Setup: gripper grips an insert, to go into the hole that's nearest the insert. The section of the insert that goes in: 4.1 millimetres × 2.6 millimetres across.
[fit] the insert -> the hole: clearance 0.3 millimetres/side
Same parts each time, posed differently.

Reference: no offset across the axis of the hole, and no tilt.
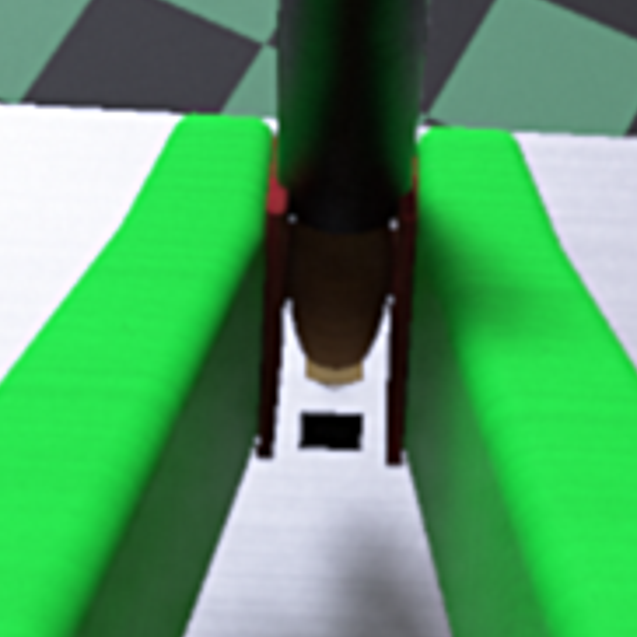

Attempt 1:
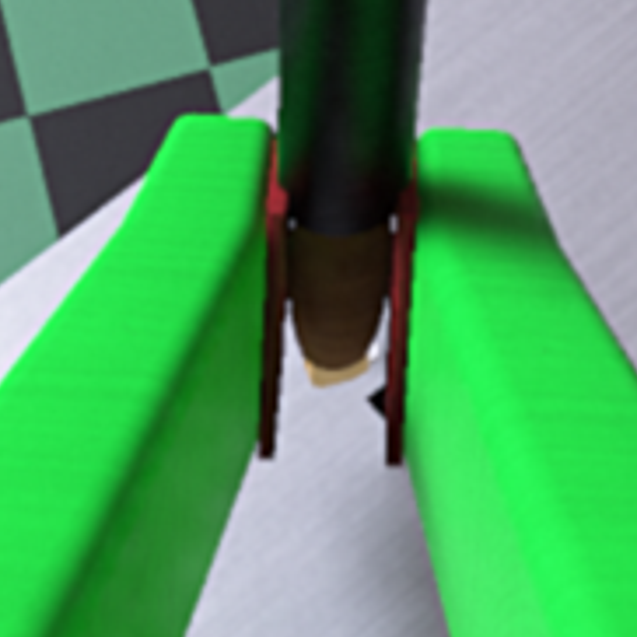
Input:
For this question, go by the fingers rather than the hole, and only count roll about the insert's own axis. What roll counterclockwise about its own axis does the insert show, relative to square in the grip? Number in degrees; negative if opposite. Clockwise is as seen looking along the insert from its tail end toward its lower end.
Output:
+20
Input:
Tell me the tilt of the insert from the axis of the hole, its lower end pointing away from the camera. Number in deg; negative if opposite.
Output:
-4
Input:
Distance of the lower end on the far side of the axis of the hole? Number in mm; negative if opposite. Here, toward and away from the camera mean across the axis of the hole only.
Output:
-0.6

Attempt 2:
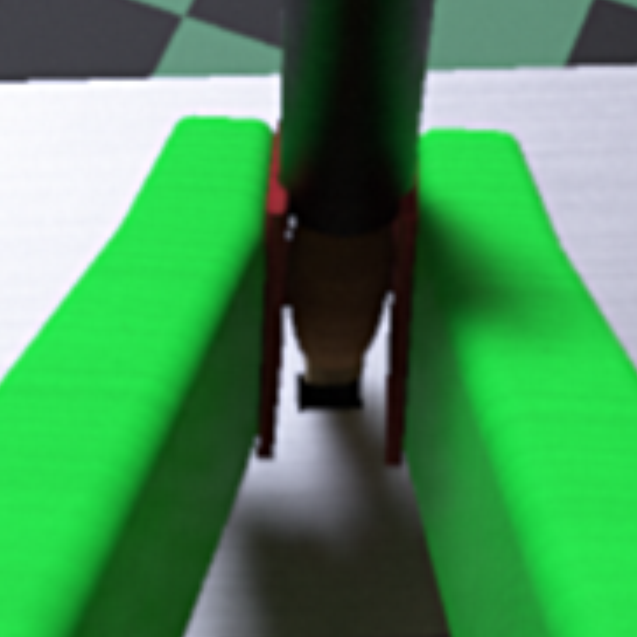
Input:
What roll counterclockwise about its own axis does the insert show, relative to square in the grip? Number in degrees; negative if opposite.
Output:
+9
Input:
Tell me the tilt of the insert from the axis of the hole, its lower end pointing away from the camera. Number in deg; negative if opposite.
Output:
0
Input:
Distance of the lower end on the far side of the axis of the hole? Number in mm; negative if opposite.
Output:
+1.1

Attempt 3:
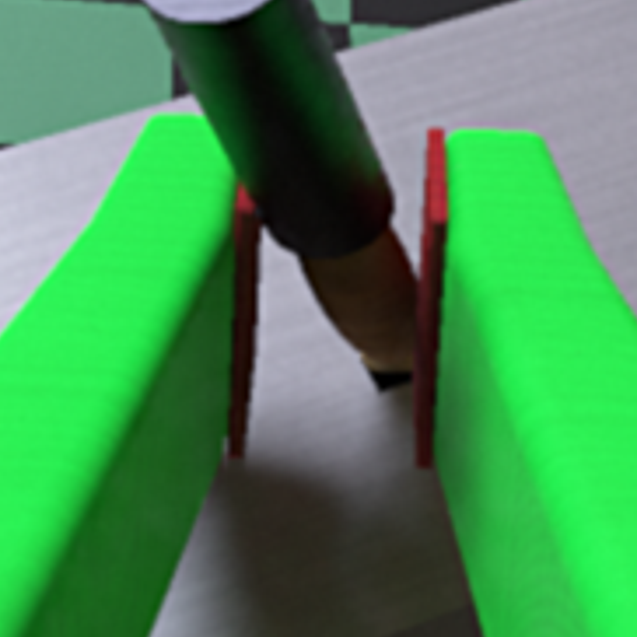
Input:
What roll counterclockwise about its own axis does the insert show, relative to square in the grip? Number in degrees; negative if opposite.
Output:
+1
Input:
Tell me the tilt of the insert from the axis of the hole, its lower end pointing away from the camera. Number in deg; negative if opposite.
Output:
+16
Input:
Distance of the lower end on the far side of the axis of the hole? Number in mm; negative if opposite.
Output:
0.0
